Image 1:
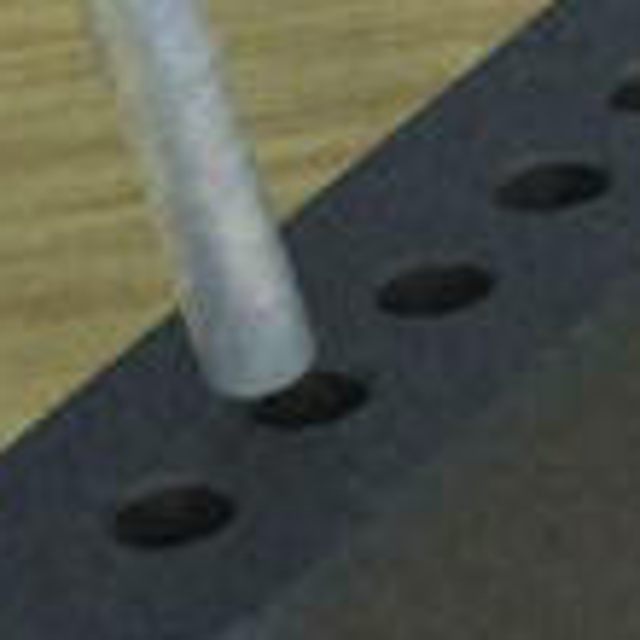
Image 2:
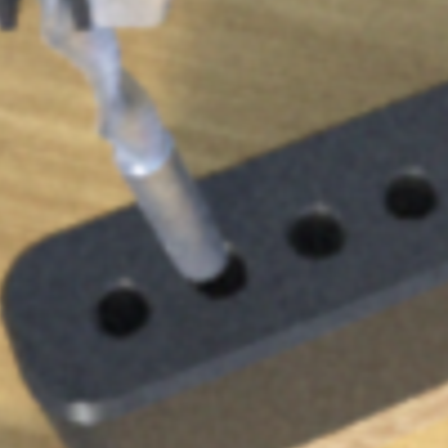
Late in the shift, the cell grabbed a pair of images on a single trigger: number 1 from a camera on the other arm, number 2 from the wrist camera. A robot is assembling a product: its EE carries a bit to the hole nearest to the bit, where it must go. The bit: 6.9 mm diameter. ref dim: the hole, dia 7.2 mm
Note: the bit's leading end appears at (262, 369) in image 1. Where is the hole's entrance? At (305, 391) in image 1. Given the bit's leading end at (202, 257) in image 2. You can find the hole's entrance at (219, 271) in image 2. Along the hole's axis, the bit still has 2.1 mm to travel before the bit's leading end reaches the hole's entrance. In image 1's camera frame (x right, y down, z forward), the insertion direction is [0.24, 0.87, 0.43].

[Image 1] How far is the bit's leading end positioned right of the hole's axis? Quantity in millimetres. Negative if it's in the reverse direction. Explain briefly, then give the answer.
Leading end at (262, 369), hole at (305, 391)
Gap along the axis ≈ 2.1 mm
Pushed straight in, it lands at (268, 399)
Its miss has a component of 38.1 px left
Scale that way ≈ 16.74 px/mm
Offset = 38.1 / 16.74 = 2.3 mm
Answer: -2.3

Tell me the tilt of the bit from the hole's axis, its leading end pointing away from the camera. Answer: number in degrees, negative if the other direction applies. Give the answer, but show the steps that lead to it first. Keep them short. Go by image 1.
If it were straight, the bit would be seen about 61° from end-on
It's seen about 56° from end-on
Its back end leans 61 - 56 = 5° toward the camera, so its leading end points away from the camera
Answer: 5

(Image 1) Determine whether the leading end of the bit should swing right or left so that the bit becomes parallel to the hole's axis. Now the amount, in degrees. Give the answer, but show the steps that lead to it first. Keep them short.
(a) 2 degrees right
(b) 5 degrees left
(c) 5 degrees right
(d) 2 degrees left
Leading end at (262, 369)
20 mm back along its center line: (173, 96)
If it were straight, that would be at (203, 75)
The difference has a component of 32.9 px left
At about 17.42 px/mm, that's 32.9 / 17.42 = 1.9 mm
Its back end leans asin(1.9 / 20) = 5° that way, so its leading end points right
Answer: b
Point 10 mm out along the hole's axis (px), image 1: (277, 248)
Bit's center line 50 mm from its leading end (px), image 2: (82, 39)
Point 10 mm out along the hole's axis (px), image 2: (211, 235)
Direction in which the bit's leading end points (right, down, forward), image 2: [0.18, 0.53, 0.83]
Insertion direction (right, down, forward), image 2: [0.06, 0.57, 0.82]
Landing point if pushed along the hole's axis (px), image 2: (204, 264)

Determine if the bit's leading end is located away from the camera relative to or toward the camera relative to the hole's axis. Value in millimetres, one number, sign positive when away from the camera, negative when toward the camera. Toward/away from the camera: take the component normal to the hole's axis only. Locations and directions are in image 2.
1.4
